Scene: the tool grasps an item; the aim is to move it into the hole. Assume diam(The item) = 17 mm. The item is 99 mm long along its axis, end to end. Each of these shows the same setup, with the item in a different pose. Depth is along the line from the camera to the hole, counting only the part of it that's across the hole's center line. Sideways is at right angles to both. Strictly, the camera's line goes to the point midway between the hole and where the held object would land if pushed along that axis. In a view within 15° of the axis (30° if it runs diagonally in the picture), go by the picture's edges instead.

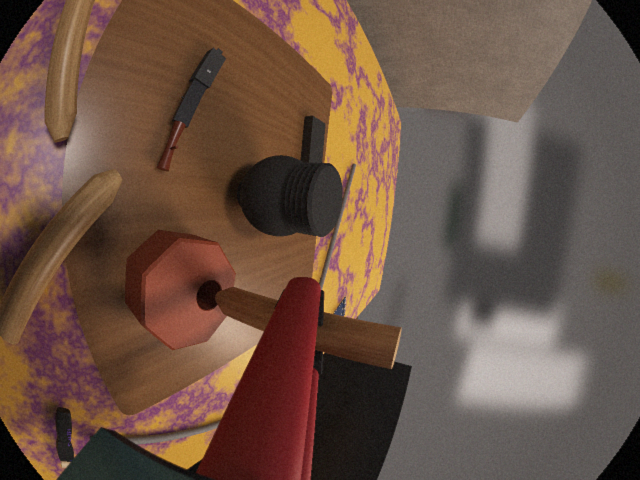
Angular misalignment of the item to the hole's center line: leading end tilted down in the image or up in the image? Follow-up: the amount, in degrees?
down, 4°
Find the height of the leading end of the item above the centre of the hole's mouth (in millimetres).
1.7 mm

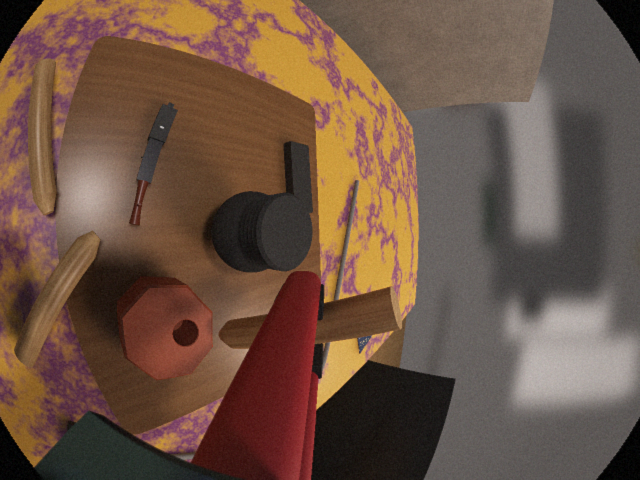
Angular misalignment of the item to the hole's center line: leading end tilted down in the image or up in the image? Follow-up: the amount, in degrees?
down, 22°
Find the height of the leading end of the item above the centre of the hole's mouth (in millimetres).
19.5 mm

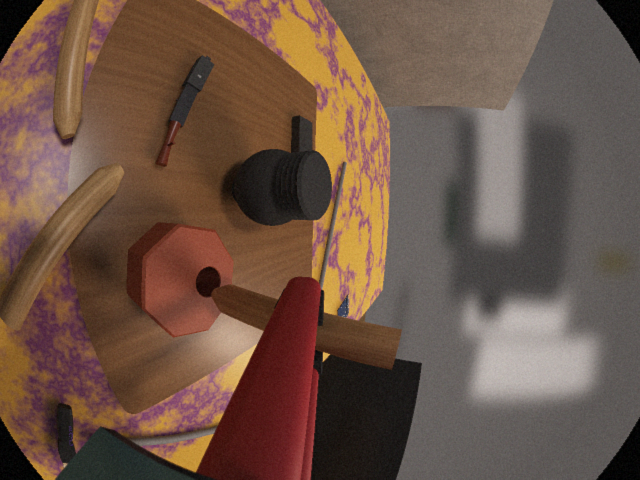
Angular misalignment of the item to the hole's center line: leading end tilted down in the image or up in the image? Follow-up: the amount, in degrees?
up, 1°
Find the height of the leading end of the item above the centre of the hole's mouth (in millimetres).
6.1 mm

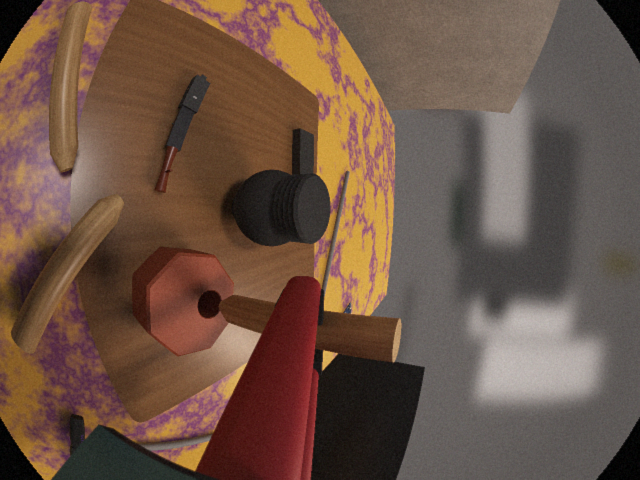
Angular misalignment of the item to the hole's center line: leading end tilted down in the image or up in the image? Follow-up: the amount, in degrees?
down, 5°
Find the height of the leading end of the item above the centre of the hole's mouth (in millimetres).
8.9 mm
